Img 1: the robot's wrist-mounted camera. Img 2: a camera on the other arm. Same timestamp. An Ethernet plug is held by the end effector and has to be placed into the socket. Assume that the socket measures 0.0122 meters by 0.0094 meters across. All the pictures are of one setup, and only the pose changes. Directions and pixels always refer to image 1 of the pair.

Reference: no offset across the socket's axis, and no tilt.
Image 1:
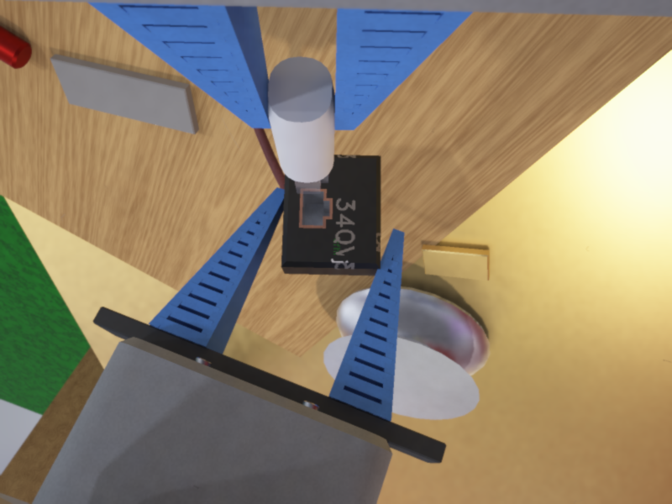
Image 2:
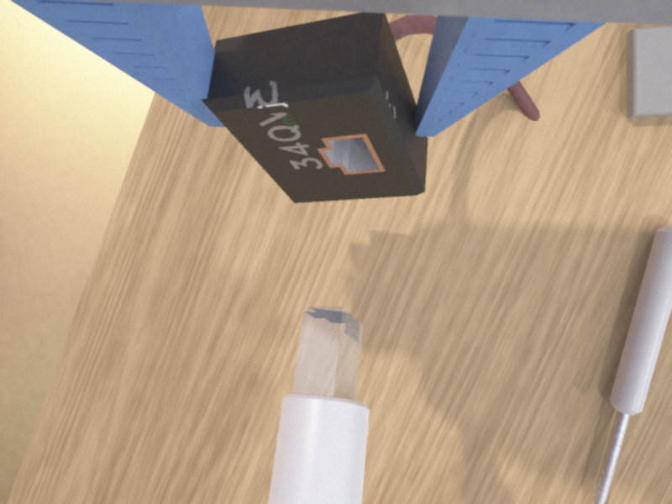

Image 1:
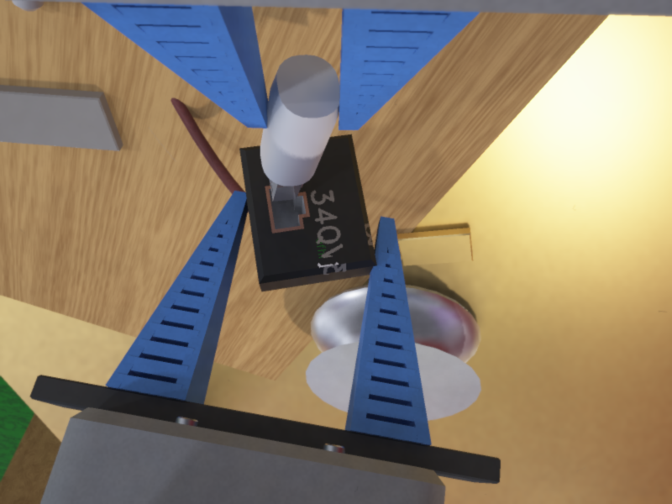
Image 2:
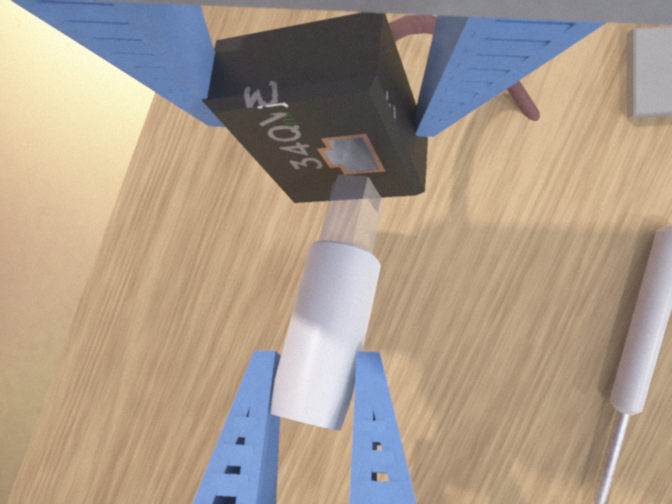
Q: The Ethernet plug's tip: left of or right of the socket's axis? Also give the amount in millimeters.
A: 0.6 mm left
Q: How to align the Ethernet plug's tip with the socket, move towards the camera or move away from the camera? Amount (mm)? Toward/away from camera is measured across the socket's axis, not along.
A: 6.4 mm towards
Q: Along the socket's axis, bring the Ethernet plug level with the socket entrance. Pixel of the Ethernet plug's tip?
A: (281, 186)
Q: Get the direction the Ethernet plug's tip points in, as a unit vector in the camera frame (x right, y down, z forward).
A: [-0.21, 0.26, 0.94]

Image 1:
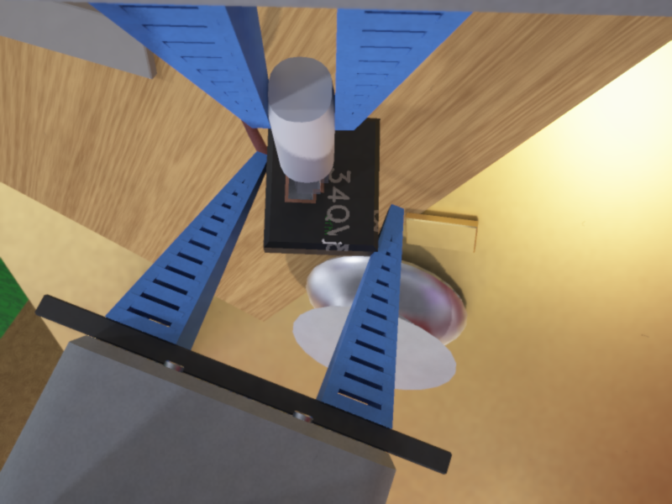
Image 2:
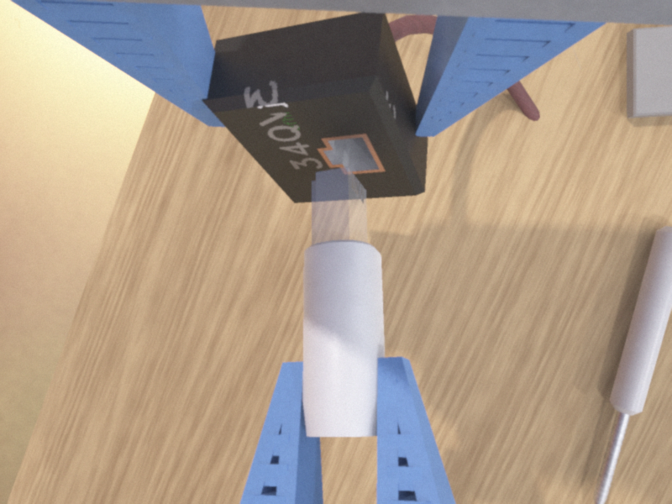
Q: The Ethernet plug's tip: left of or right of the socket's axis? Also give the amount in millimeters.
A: 2.1 mm right
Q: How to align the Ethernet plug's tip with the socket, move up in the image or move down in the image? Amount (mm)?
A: 0.1 mm up
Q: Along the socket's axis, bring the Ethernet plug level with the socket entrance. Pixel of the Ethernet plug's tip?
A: (308, 179)
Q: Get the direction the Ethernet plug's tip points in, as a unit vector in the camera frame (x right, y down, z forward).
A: [-0.01, 0.20, 0.98]

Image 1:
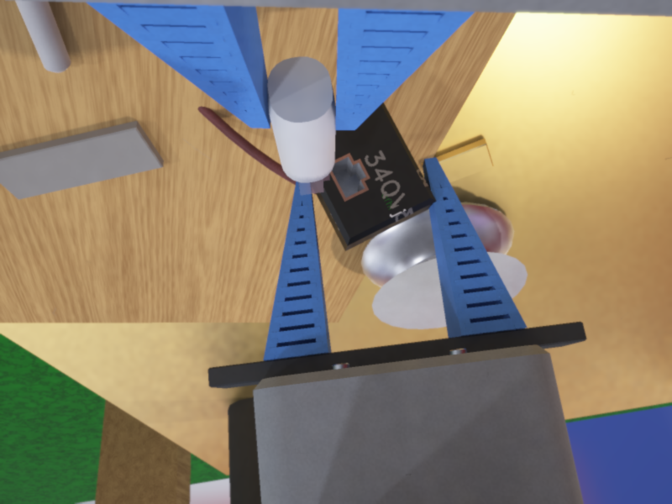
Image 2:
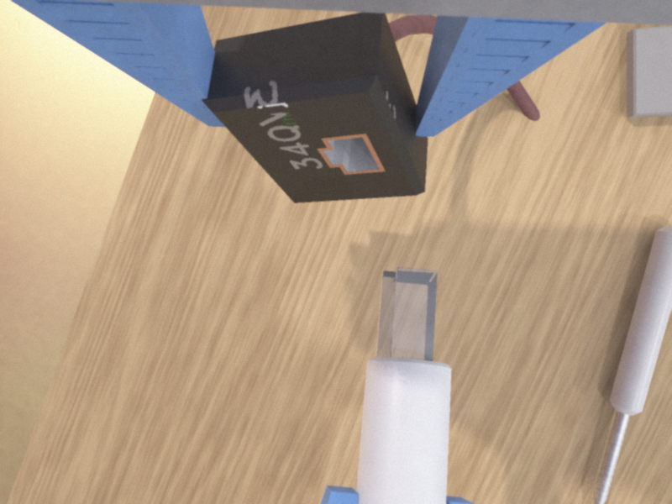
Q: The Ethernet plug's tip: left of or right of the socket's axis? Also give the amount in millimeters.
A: 12.2 mm left
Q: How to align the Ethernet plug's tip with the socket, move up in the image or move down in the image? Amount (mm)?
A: 6.4 mm up
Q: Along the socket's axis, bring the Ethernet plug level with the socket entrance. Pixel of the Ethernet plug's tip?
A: (310, 195)
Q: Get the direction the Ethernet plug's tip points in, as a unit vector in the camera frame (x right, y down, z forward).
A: [-0.01, 0.20, 0.98]

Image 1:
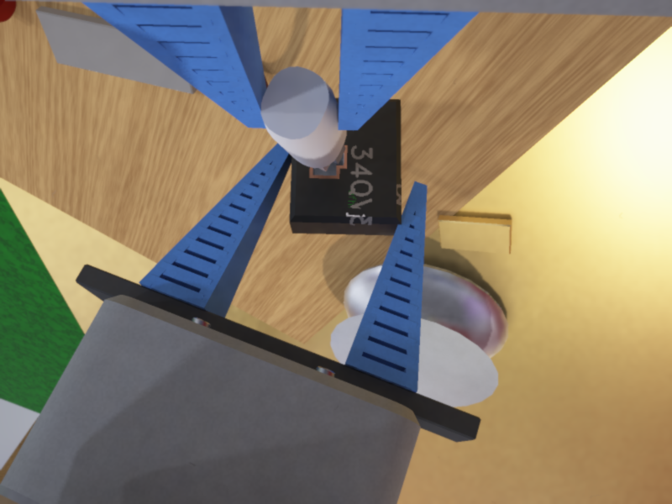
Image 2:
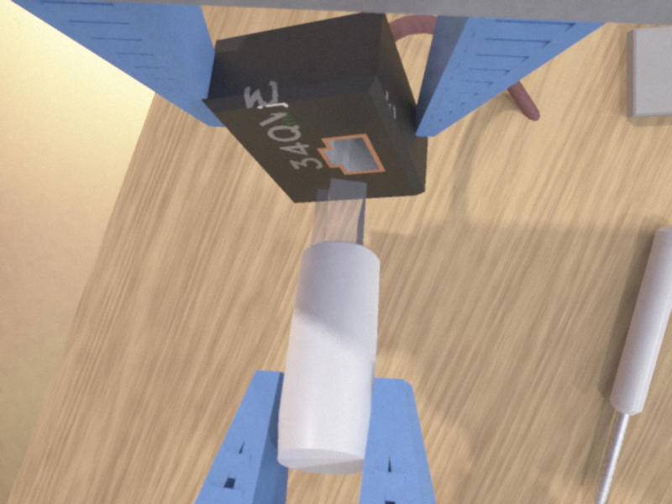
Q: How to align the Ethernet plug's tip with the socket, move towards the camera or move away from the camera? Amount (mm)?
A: 2.1 mm away
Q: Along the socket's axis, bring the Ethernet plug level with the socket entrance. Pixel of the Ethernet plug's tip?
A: (325, 163)
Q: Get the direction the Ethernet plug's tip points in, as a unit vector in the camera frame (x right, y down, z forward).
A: [0.10, -0.01, 0.99]

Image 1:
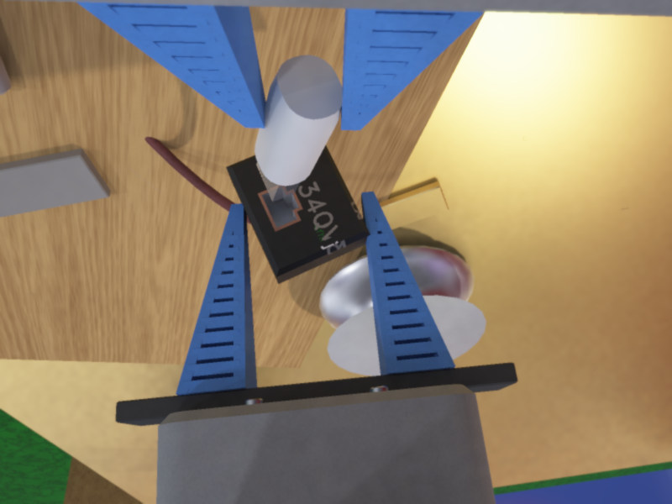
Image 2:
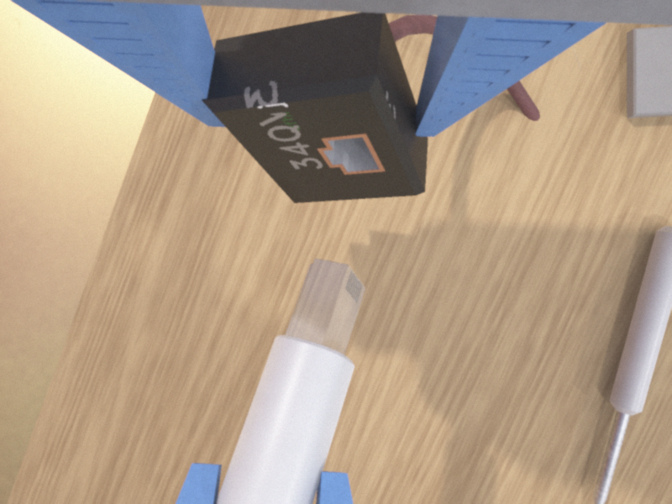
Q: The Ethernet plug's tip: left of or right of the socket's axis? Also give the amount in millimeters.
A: 0.0 mm
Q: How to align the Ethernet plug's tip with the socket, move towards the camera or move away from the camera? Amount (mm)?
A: 0.1 mm towards
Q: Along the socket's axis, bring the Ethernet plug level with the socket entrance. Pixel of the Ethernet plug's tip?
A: (279, 206)
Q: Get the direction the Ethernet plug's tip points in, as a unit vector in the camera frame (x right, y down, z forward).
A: [-0.25, 0.25, 0.93]
